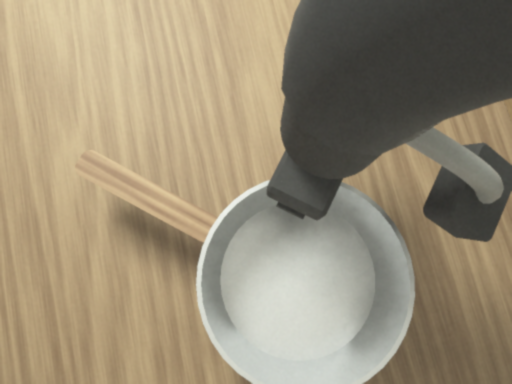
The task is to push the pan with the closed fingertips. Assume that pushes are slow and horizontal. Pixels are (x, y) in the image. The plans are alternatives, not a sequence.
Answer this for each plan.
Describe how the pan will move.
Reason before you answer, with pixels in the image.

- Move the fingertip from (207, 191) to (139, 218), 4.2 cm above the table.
Center of mass: (292, 275)
Looking along the push, its line passes 8.6 cm right of the center of mass.
Pushing on the right turns it counterclockwise.
Answer: It slides, and turns counterclockwise by about 15° (seen from above).

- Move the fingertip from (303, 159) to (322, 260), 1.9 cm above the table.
Center of mass: (292, 275)
Looking along the push, its line passes 2.7 cm left of the center of mass.
Pushing on the left turns it clockwise.
Answer: It slides, and turns clockwise by about 20° (seen from above).

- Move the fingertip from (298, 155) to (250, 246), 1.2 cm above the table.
Center of mass: (292, 275)
Looking along the push, its line passes 4.2 cm right of the center of mass.
Pushing on the right turns it counterclockwise.
Answer: It slides, and turns counterclockwise by about 30° (seen from above).

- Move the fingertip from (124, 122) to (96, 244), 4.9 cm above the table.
Center of mass: (292, 275)
Looking along the push, its line passes 15.2 cm right of the center of mass.
Pushing on the right turns it counterclockwise.
Answer: It slides, and turns counterclockwise by about 25° (seen from above).

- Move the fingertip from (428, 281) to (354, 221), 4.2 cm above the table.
Center of mass: (292, 275)
Looking along the push, its line passes 6.2 cm right of the center of mass.
Pushing on the right turns it counterclockwise.
Answer: It slides, and turns counterclockwise by about 25° (seen from above).

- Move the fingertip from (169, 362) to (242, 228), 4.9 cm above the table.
Center of mass: (292, 275)
Looking along the push, its line passes 5.2 cm left of the center of mass.
Pushing on the left turns it clockwise.
Answer: It slides, and turns clockwise by about 35° (seen from above).

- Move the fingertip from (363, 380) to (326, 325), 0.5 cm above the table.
Center of mass: (292, 275)
Looking along the push, its line passes 0.1 cm right of the center of mass.
That leaves almost no lever to turn it.
Answer: It slides along with almost no turn.

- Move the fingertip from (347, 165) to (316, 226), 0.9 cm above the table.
Center of mass: (292, 275)
Looking along the push, its line passes 0.1 cm left of the center of mass.
That leaves almost no lever to turn it.
Answer: It slides along with almost no turn.
